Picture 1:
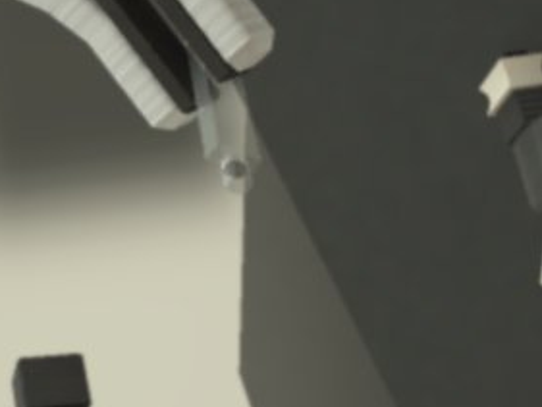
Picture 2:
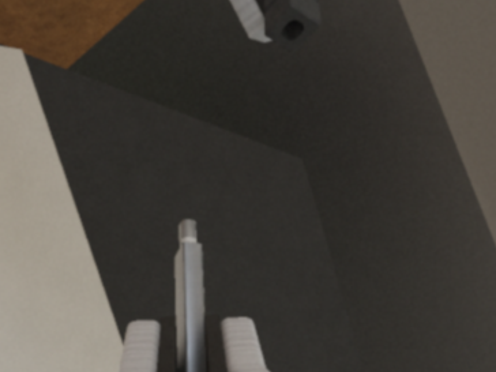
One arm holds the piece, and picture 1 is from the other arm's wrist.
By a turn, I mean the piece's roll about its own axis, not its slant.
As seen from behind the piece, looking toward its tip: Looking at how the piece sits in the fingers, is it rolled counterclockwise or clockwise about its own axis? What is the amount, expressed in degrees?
clockwise, 13.0°
